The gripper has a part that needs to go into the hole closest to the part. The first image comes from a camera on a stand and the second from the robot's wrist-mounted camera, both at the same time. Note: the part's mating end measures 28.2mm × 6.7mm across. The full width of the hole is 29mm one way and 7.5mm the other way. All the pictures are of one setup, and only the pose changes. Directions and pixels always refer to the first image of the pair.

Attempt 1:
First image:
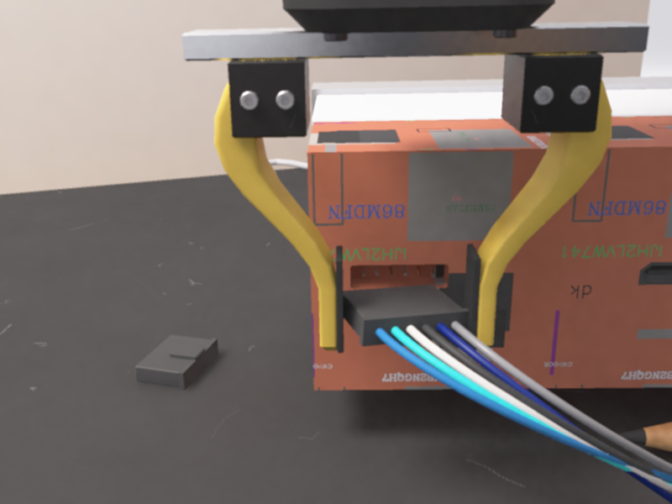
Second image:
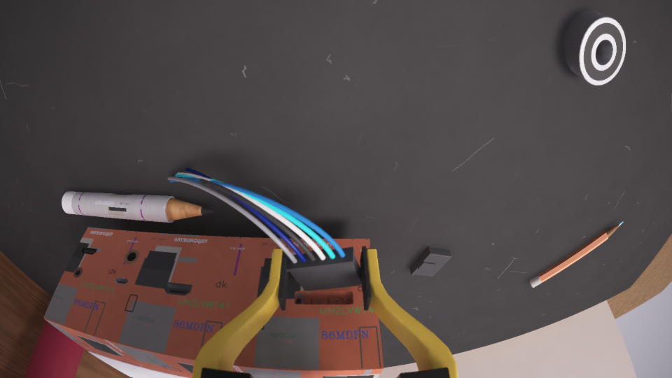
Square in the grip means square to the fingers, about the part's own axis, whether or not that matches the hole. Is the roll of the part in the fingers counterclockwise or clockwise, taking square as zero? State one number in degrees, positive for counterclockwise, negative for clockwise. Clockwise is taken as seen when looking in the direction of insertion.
-4
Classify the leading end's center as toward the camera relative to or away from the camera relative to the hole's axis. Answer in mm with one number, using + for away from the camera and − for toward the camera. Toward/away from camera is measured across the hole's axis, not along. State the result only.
+0.6
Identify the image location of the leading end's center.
(386, 298)
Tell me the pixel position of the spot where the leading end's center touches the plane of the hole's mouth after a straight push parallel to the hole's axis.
(384, 281)
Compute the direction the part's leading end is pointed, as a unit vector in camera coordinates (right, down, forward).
[-0.31, -0.32, 0.89]

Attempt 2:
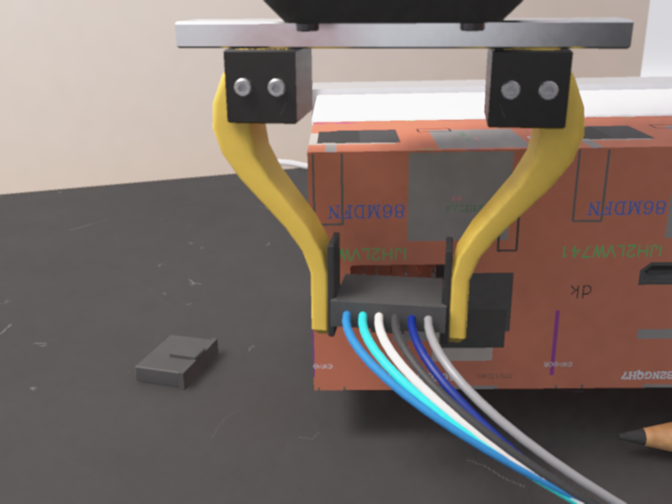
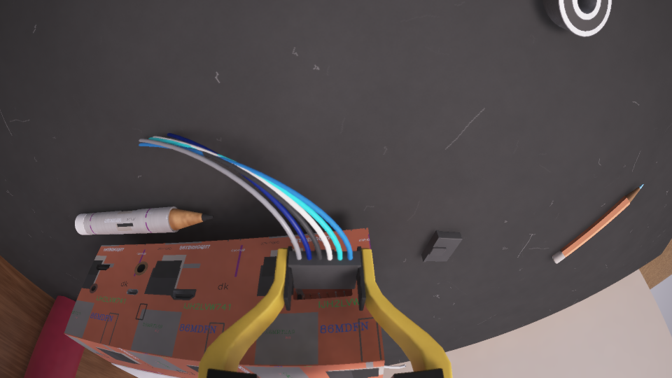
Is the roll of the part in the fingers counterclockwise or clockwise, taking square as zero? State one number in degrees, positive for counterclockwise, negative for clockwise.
0
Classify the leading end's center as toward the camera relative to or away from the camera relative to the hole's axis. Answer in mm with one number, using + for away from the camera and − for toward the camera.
-0.6
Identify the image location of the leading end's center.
(393, 286)
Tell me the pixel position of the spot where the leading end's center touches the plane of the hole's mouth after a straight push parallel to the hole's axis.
(391, 276)
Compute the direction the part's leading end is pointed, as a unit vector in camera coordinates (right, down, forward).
[0.16, -0.35, 0.92]

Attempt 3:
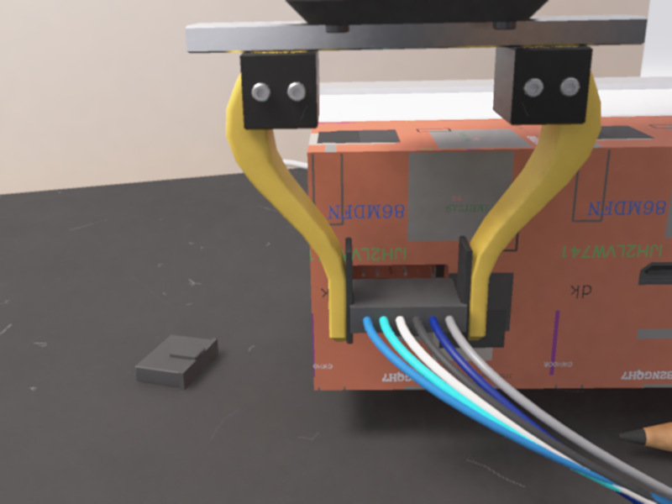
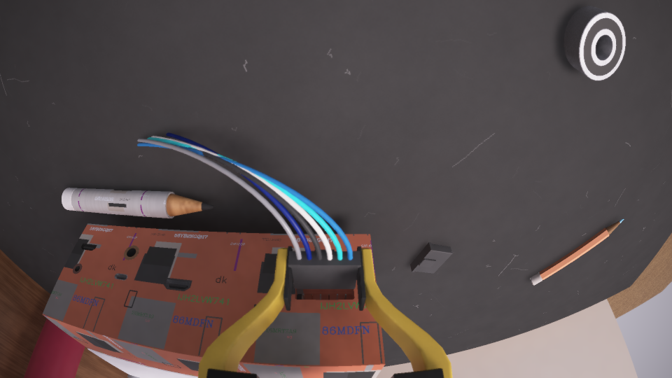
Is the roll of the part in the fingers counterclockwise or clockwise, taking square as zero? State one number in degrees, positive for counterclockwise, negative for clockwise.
0
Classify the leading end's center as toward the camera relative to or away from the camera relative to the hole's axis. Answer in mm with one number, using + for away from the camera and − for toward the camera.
0.0
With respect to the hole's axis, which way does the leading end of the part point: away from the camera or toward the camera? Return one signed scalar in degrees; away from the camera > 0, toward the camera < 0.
0
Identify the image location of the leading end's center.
(401, 289)
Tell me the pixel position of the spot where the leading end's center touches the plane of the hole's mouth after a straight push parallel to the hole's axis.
(399, 276)
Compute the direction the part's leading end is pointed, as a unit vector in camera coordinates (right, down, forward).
[0.02, -0.34, 0.94]
